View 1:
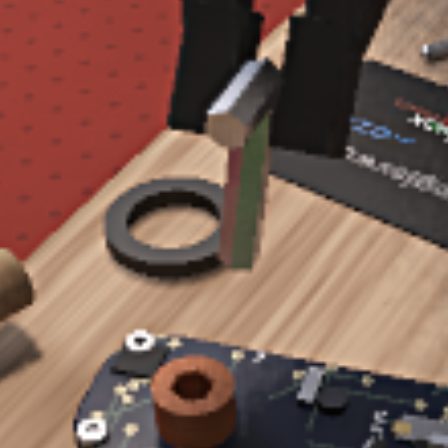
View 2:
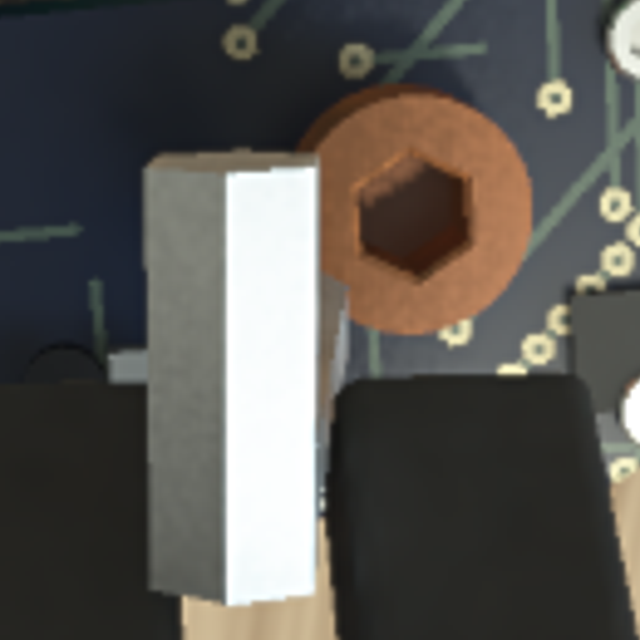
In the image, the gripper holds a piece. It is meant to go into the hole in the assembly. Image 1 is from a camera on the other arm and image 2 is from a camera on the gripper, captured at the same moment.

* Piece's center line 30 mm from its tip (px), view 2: x=235, y=485
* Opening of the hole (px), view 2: x=413, y=216

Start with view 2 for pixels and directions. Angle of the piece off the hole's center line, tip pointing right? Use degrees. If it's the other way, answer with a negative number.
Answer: 7
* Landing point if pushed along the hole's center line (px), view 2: x=256, y=230
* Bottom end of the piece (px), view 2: x=289, y=318
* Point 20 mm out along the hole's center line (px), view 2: x=461, y=272
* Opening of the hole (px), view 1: x=192, y=385

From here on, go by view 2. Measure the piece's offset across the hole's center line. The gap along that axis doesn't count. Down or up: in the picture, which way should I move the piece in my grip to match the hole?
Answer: up

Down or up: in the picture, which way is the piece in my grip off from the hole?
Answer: down
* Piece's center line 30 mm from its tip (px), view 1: x=256, y=90
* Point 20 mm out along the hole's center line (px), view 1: x=184, y=292
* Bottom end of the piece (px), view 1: x=238, y=259
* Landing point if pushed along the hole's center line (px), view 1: x=245, y=395
